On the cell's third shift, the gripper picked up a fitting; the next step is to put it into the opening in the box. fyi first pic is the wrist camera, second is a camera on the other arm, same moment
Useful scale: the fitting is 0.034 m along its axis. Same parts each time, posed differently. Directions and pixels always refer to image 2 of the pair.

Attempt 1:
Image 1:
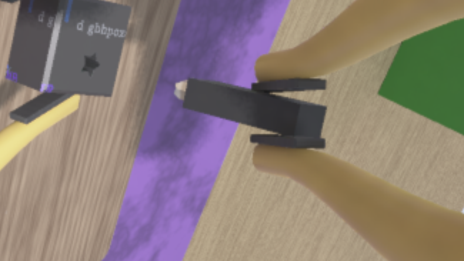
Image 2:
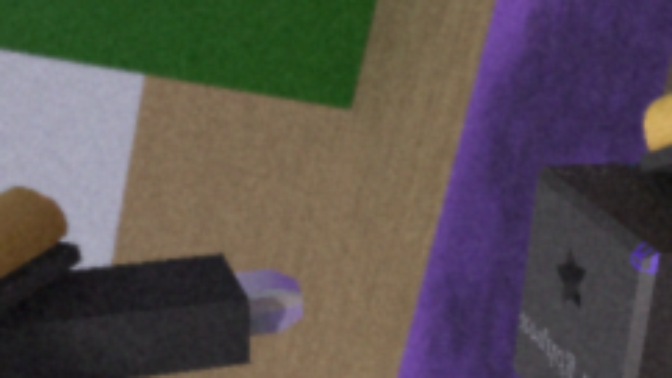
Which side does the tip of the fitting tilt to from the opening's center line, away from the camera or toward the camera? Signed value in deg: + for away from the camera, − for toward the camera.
-1
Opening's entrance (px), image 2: (570, 278)

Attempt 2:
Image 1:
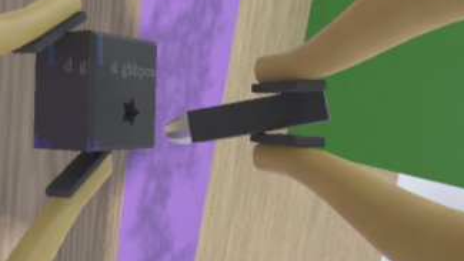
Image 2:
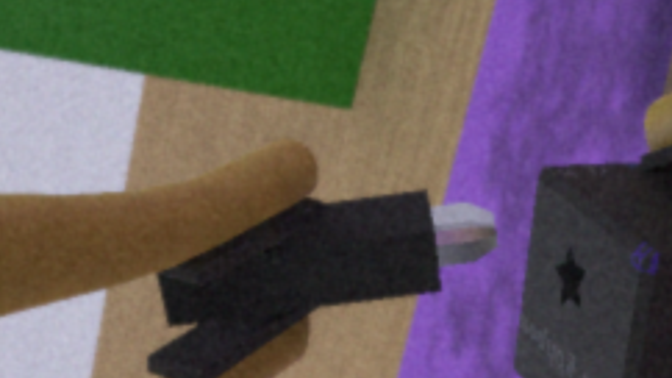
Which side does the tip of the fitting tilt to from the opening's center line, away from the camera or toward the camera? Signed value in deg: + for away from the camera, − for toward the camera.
-20
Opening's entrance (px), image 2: (570, 278)

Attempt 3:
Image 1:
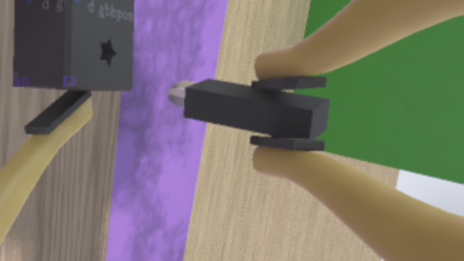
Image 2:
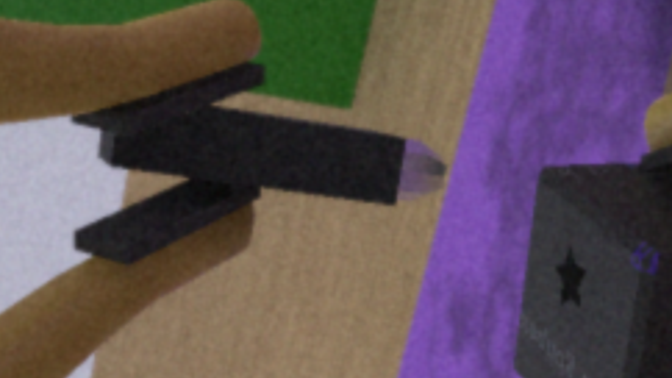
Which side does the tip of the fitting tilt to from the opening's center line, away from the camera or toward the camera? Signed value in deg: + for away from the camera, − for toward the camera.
0
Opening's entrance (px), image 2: (570, 278)

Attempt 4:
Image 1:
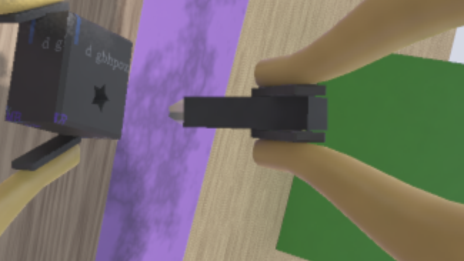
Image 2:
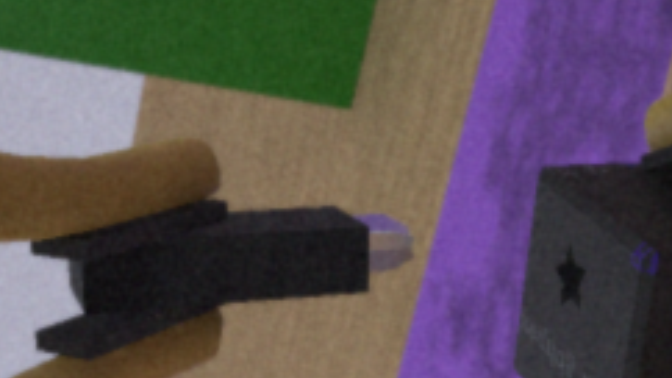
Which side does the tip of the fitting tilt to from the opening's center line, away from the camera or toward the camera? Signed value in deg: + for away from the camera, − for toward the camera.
0
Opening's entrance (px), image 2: (570, 278)
